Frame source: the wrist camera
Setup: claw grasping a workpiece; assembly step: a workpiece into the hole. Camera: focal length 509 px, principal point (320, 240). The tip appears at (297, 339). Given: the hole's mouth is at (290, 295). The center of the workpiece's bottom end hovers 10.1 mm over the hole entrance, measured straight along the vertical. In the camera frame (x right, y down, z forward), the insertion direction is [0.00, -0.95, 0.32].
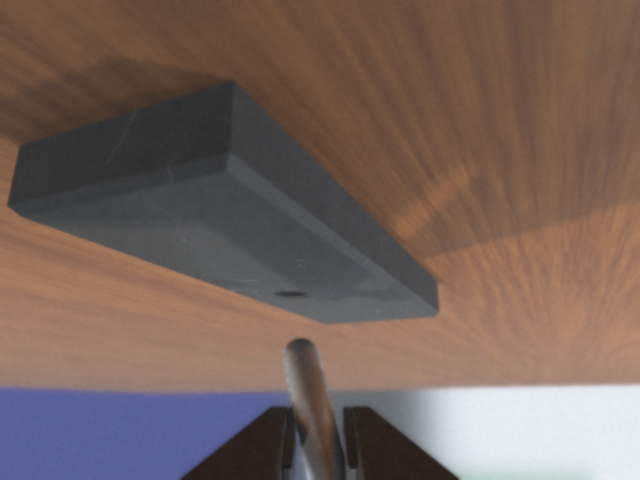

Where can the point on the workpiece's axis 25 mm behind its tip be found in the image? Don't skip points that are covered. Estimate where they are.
(328, 475)
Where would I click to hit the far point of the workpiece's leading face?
(297, 342)
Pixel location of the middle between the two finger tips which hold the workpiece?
(320, 420)
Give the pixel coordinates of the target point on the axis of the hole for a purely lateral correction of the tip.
(289, 343)
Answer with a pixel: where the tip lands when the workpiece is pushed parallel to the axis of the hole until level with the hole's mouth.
(297, 289)
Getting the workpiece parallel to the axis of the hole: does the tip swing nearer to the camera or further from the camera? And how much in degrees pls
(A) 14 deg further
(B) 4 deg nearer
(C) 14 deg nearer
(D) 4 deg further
C
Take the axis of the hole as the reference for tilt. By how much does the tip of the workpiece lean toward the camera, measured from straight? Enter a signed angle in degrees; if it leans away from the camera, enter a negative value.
-14°
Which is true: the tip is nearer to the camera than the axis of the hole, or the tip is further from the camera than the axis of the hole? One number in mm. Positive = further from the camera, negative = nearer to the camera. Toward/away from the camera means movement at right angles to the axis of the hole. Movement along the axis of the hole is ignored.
-6.3
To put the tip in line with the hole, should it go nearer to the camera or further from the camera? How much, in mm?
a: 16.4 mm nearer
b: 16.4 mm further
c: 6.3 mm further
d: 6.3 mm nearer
c
